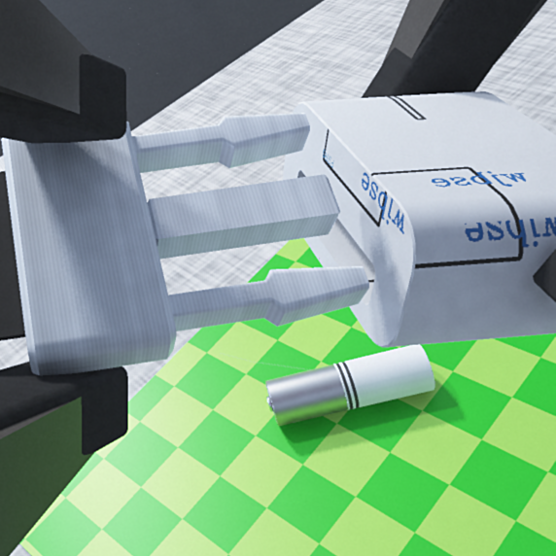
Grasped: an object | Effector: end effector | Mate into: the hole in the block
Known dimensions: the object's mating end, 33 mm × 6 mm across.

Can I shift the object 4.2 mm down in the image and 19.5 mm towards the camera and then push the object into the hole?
Not yet. That move goes the wrong way. Swing the object's tail end 4° up in the image, pivoting on its leading end. Turn it 28° counterclockwise, as seen from its tail end. Move the object 4.2 mm down in the image and 19.5 mm away from the camera. Then guide it straight in.
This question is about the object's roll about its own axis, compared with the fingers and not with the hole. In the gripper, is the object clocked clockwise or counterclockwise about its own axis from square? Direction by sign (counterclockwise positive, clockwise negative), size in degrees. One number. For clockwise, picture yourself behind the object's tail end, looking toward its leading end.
31
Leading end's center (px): [329, 204]
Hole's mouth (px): [330, 231]
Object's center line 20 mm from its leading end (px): [194, 223]
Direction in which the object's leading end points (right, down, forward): [0.99, -0.14, 0.06]
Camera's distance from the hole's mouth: 13.7 cm
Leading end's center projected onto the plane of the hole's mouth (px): [381, 200]
